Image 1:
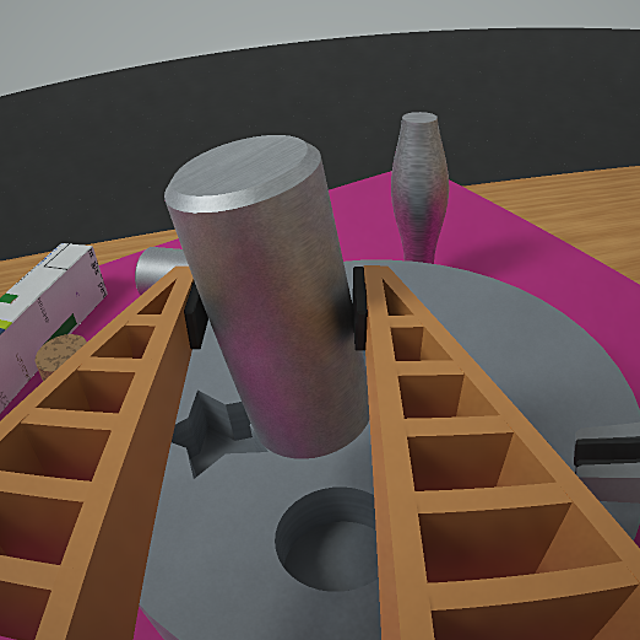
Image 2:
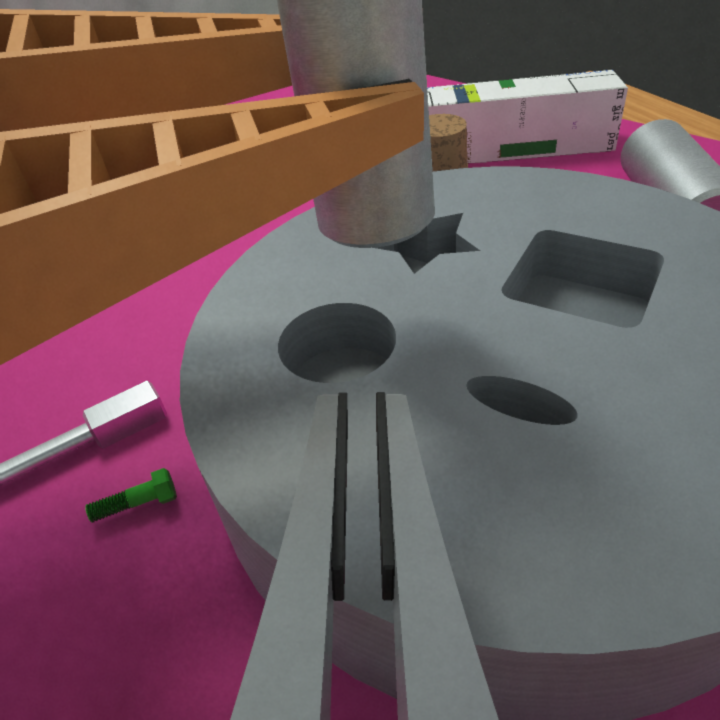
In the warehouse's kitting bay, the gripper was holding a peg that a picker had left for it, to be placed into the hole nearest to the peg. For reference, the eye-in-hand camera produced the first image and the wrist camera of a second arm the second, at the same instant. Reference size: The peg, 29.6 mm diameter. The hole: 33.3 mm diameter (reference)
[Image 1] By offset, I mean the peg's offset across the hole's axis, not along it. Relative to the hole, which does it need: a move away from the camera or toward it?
toward
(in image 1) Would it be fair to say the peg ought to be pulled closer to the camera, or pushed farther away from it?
pulled
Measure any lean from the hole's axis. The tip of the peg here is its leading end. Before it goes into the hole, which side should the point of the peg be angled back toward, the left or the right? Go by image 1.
It should be angled back toward the left.
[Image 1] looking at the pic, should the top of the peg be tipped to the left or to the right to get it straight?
right
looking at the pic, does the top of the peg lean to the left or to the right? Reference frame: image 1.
left
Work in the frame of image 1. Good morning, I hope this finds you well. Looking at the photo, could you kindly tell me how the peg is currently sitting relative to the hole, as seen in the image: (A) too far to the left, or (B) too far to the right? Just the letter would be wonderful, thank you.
A
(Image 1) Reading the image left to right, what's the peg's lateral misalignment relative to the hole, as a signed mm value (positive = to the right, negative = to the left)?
-2 mm
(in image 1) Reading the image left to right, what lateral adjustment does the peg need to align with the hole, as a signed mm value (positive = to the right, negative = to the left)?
+2 mm
